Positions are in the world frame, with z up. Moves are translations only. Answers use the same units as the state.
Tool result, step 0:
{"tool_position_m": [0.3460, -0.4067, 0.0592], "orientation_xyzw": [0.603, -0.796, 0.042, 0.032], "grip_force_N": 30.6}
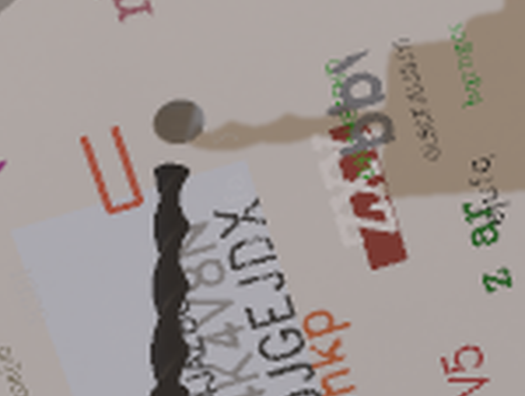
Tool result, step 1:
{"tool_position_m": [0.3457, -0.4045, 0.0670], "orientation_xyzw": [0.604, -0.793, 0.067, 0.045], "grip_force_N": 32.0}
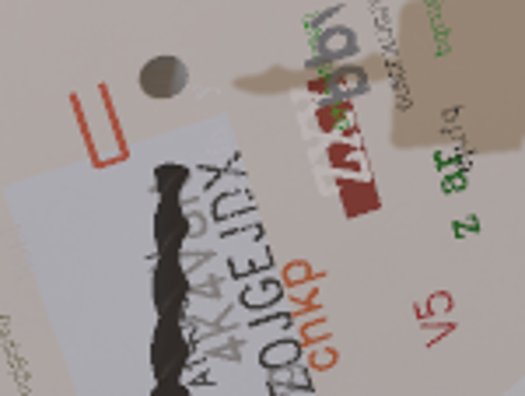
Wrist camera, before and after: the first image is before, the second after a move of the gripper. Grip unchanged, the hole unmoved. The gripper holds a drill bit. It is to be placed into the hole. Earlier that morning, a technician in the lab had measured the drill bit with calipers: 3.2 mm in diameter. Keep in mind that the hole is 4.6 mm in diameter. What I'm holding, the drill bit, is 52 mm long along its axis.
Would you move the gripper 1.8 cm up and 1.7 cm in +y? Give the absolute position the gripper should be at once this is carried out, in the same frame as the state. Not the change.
[0.3457, -0.3875, 0.0850]
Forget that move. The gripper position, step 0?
[0.3460, -0.4067, 0.0592]
